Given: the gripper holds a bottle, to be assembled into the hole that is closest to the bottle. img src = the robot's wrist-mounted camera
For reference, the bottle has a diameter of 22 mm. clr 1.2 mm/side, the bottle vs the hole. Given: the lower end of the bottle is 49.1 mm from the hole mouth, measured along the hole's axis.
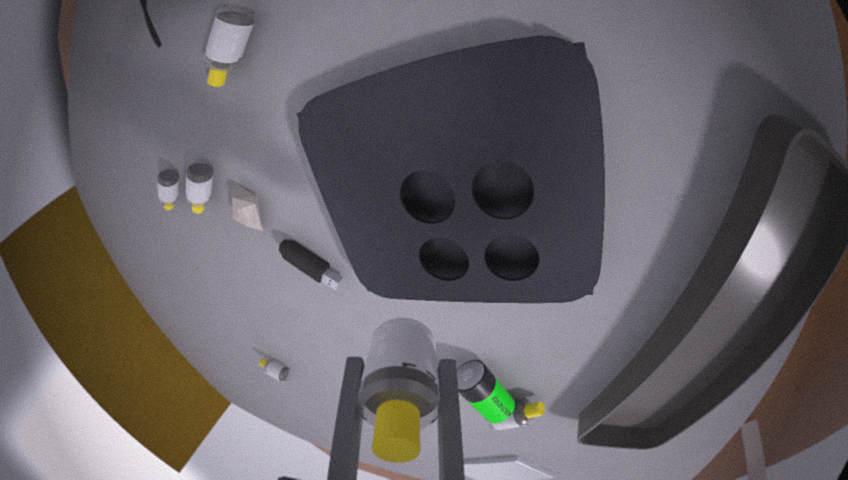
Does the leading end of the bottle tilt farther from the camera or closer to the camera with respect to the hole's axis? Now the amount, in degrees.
25° farther
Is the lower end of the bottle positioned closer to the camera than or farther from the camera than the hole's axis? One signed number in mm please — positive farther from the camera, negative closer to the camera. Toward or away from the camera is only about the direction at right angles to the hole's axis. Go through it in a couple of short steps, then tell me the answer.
Leading end at (403, 341), hole at (443, 260)
Gap along the axis ≈ 49.1 mm
Pushed straight in, it lands at (443, 259)
Its miss has a component of 0.6 px closer to the camera
Scale that way ≈ 1.65 px/mm
Offset = 0.6 / 1.65 = 0.4 mm
Answer: -0.4
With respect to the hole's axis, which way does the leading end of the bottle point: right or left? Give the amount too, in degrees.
12° left
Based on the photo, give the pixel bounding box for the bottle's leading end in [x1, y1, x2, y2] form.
[377, 319, 429, 361]
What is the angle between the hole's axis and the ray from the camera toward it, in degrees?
40
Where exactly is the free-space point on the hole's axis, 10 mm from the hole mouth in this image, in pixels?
(437, 273)
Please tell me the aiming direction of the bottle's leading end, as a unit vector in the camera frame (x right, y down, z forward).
[0.00, -0.26, 0.96]
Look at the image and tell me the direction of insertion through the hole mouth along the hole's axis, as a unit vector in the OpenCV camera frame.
[0.34, -0.53, 0.77]
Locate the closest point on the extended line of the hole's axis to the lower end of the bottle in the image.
(403, 342)
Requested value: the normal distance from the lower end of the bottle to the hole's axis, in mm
0.4
